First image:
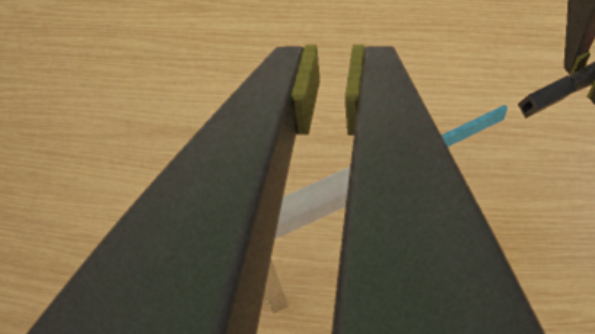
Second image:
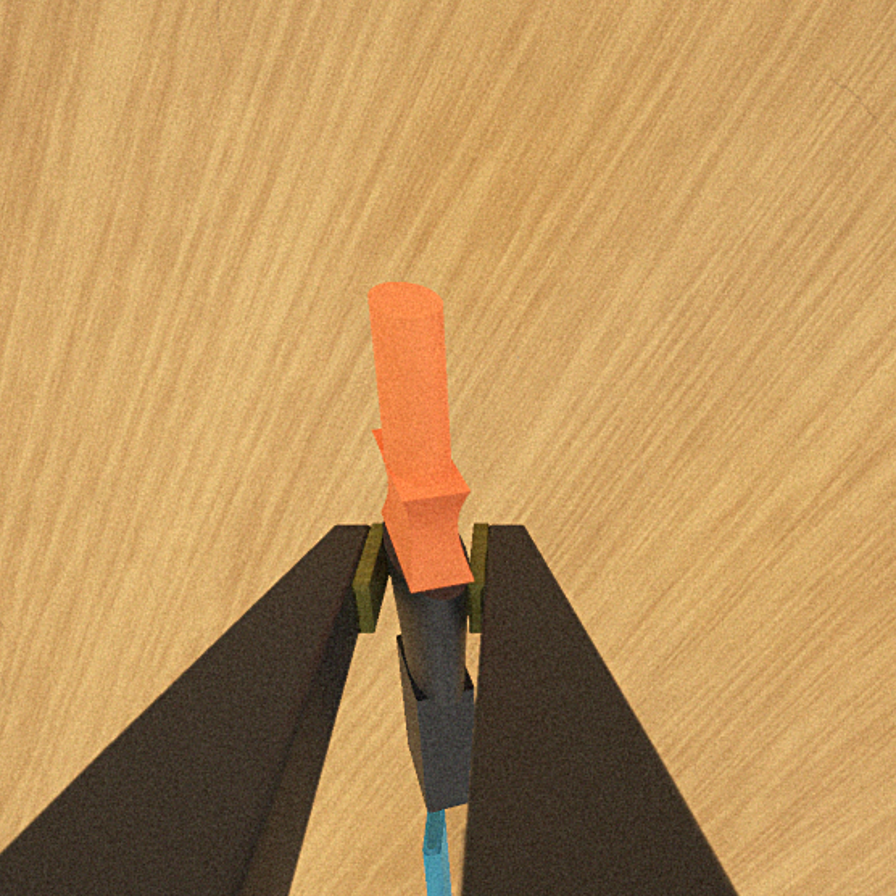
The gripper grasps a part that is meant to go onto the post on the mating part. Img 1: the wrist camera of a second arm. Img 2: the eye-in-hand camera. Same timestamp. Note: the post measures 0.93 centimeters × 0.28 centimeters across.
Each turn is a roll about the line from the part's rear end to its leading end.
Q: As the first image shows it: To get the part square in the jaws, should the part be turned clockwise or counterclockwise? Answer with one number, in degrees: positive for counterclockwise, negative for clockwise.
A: 18.5
